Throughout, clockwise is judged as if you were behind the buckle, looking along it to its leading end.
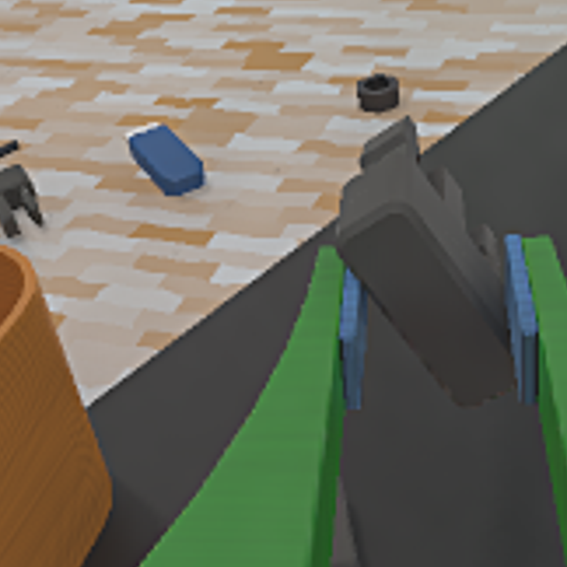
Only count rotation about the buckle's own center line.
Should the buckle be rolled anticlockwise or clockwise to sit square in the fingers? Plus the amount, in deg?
31 degrees clockwise
